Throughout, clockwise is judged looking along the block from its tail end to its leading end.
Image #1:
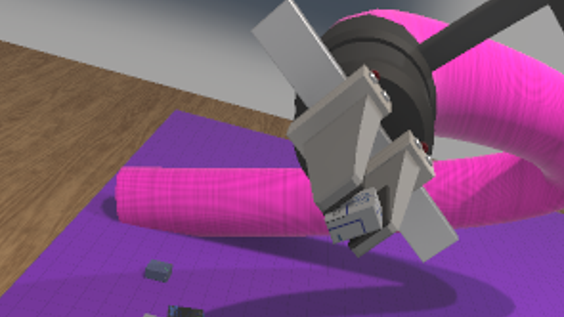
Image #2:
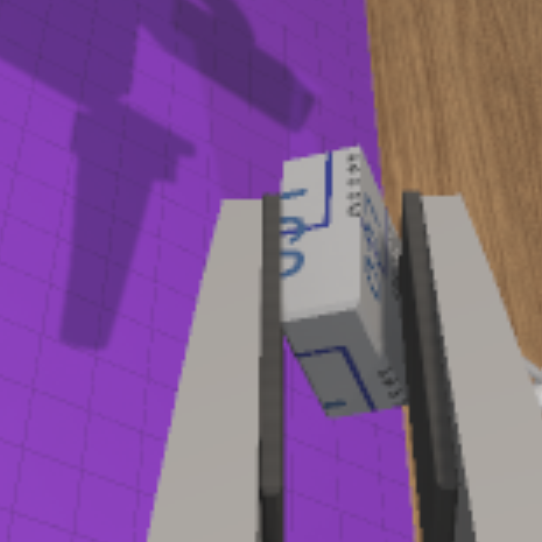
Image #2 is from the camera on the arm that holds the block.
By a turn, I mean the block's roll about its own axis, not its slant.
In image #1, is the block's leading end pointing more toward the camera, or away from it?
Toward
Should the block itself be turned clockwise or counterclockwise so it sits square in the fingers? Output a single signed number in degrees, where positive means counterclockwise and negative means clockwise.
-17.9
